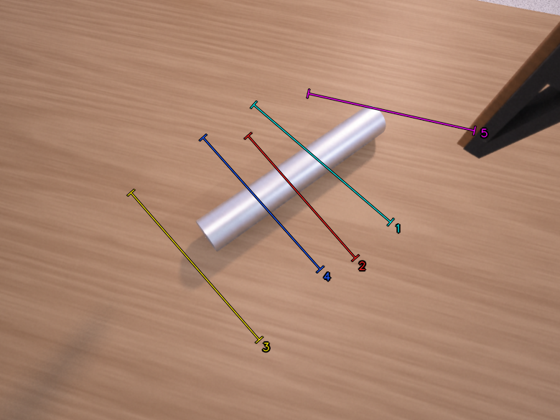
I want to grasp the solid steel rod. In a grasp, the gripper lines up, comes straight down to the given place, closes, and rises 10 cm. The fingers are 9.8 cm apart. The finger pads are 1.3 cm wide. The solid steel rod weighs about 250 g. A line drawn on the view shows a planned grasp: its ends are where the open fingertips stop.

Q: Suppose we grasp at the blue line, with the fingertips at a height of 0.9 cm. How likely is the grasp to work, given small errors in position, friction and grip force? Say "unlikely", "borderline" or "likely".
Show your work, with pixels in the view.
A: Open fingertips: (203, 137) and (320, 269)
Way in: clear.
The fingers overlap it by 1.0 cm from their tips.
Width at the pads: 1.8 cm
Once gripped, the pads press on it about 5° from head-on.
Weight: about 250 g
Center of mass: (297, 173), 2.6 cm horizontally from the middle of where it's gripped
The pads can hold that.
Answer: likely
